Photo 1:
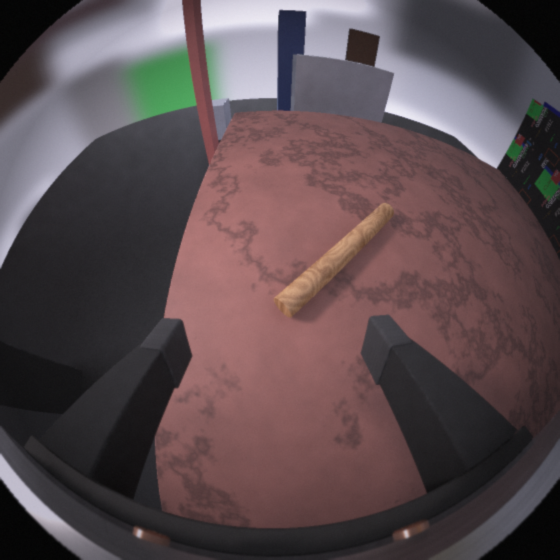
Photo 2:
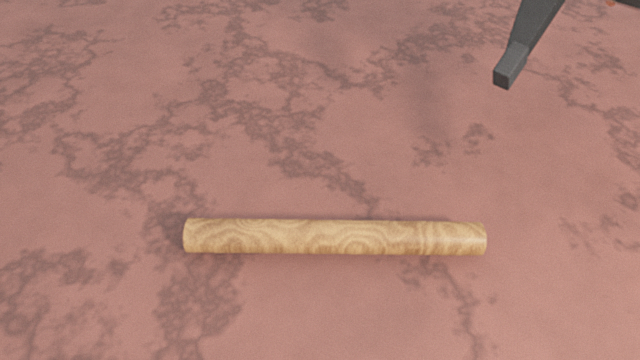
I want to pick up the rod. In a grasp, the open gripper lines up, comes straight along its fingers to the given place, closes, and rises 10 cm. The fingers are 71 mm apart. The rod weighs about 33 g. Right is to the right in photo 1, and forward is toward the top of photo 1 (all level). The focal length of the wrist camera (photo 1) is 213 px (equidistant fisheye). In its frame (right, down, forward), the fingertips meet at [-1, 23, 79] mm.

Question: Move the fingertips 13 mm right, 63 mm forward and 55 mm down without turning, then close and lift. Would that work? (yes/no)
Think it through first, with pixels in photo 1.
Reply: Open fingertips: [247, 273] and [340, 272]
Their height above the table: 29 mm
Way in: clear.
Between the pads: nothing. They close 3 mm to the side of it.
Answer: no

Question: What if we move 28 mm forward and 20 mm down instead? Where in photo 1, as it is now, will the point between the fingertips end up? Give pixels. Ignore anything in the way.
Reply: [276, 296]

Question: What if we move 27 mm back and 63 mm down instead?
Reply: [276, 400]

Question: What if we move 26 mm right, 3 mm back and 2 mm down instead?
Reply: [340, 346]

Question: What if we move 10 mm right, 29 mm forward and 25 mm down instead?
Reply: [296, 299]

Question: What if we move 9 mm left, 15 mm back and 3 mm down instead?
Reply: [252, 378]

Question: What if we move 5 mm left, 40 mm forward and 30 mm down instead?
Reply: [268, 285]

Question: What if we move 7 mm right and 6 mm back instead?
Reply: [293, 355]
